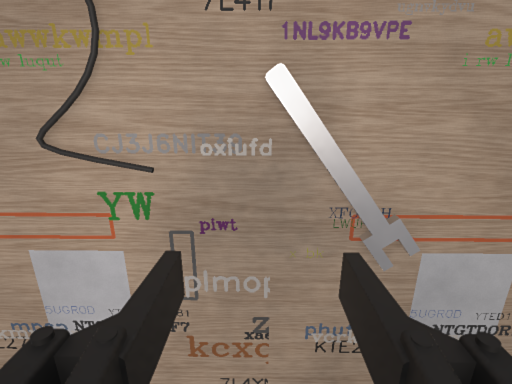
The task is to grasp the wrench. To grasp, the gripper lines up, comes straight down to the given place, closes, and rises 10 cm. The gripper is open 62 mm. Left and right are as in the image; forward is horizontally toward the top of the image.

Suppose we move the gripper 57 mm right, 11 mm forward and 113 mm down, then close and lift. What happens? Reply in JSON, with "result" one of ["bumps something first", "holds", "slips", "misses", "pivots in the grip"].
{"result": "holds"}
